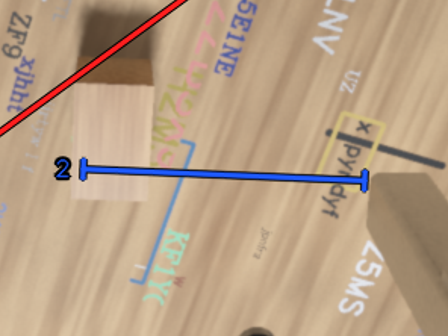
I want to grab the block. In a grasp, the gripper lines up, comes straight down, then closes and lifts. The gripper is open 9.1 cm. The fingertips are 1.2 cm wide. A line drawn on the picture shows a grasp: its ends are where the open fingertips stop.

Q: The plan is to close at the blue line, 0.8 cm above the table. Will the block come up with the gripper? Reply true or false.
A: false
